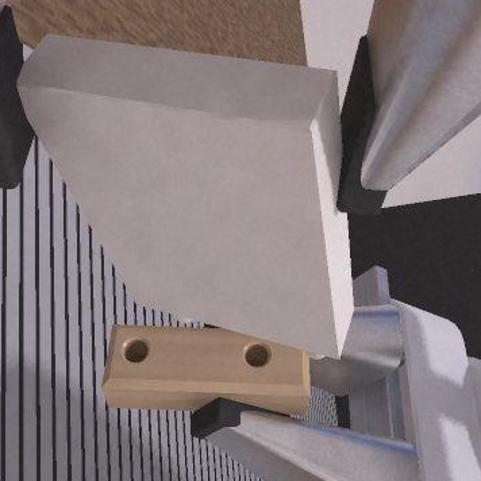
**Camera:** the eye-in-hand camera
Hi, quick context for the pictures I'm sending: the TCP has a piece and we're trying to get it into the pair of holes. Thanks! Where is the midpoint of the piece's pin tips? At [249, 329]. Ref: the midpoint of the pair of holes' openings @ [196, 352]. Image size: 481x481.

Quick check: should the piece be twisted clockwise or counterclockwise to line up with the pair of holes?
counterclockwise

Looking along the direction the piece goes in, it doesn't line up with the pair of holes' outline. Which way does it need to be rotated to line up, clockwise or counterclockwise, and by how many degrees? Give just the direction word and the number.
counterclockwise 18

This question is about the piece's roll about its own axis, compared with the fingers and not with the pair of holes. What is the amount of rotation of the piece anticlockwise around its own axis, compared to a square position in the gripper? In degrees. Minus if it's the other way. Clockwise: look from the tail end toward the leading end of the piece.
-18

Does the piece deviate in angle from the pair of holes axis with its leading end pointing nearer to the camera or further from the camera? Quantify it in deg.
1 degree nearer

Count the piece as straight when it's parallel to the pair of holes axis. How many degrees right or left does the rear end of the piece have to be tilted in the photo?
10° right.

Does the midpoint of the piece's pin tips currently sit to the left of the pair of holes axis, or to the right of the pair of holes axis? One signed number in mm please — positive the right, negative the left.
13.6

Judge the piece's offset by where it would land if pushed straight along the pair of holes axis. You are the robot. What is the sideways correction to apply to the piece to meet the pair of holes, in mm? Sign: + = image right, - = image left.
-13.6 mm

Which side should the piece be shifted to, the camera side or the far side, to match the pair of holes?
The far side, 7.1 mm.

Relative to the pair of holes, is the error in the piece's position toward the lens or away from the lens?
Toward the lens
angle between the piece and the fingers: 13 degrees
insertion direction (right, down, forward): [-0.03, 0.63, 0.77]
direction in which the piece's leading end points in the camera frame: [0.15, 0.63, 0.76]
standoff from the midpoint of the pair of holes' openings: 26.8 mm
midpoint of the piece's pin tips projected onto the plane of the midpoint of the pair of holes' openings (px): [247, 375]
